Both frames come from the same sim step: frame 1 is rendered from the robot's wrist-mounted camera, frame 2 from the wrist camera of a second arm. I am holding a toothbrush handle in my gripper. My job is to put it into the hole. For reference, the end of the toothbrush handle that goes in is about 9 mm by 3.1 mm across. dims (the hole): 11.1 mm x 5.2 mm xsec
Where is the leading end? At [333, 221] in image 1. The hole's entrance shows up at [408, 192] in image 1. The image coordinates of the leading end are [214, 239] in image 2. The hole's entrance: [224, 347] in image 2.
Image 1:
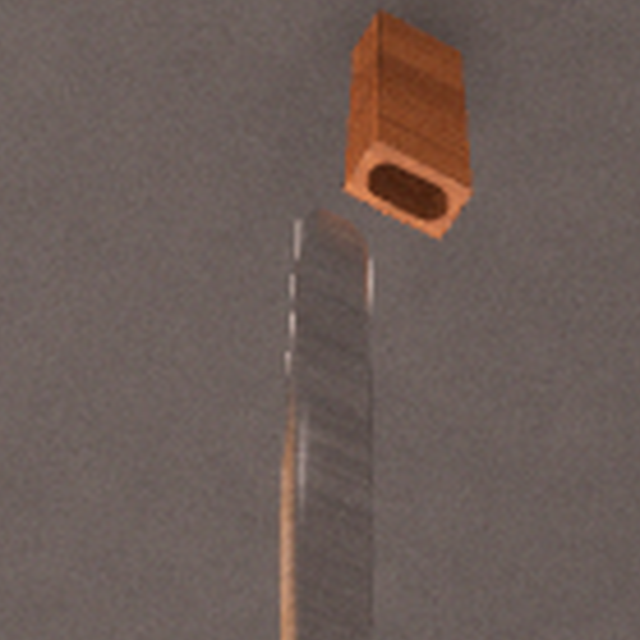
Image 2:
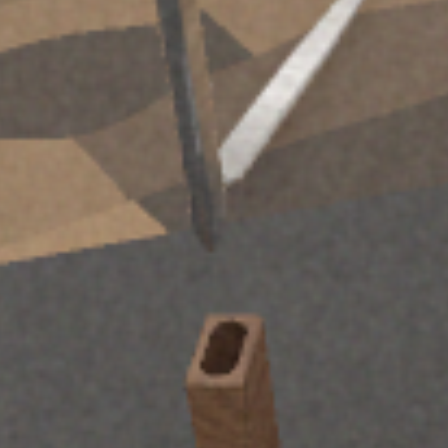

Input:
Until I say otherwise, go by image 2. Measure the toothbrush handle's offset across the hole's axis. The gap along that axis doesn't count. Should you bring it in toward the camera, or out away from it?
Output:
In toward the camera
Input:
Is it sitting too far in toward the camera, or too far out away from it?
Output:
Too far out away from it
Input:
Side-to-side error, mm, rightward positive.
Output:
1 mm
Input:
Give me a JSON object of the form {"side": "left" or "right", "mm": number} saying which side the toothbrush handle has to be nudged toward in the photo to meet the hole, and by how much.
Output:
{"side": "left", "mm": 1}
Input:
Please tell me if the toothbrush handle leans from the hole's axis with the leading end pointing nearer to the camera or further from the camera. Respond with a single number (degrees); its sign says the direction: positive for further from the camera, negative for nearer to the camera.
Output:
+2
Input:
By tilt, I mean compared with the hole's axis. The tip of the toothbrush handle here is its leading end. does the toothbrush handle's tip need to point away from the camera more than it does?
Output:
no
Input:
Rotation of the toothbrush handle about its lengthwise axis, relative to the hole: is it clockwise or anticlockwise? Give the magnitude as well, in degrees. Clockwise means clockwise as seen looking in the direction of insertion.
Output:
0°
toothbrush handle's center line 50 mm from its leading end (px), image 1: [328, 499]
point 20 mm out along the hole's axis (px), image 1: [408, 276]
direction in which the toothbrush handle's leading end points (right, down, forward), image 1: [-0.01, -0.42, 0.91]
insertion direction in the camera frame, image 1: [0.02, -0.42, 0.91]
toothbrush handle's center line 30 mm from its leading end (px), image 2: [186, 61]
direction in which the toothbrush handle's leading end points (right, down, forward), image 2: [-0.03, 0.79, 0.61]
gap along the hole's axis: 12 mm
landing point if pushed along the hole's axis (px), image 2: [224, 304]
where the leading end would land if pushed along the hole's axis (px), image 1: [337, 172]
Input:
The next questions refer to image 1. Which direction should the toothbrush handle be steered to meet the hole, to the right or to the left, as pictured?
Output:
It should be steered to the right.
